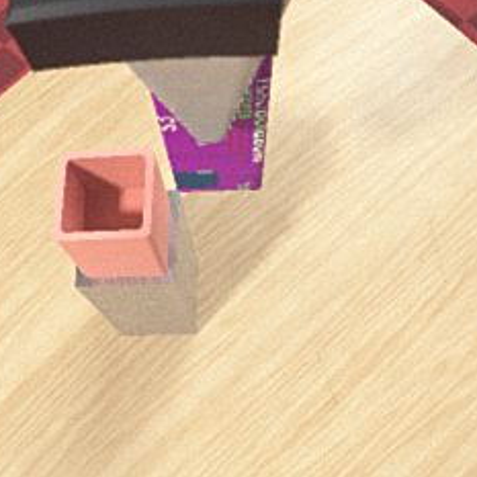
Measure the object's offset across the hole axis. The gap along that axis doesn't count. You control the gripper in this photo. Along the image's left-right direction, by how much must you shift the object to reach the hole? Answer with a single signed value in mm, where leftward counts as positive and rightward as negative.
+32 mm
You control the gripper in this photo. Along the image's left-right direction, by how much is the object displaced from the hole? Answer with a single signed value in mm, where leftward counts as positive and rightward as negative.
-32 mm
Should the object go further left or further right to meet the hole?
left
